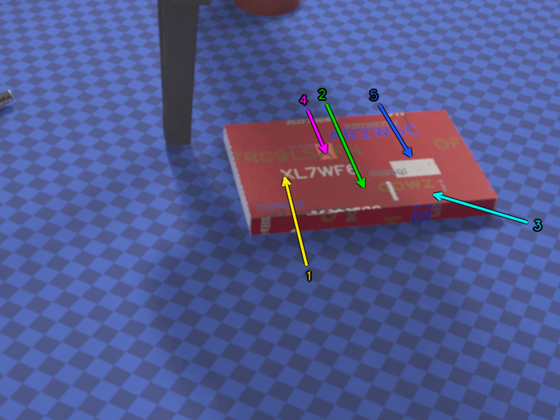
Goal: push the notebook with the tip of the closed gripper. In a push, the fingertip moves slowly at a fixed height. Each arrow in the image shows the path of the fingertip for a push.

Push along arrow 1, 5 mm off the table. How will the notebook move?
It slides, and turns clockwise by about 25° (seen from above).
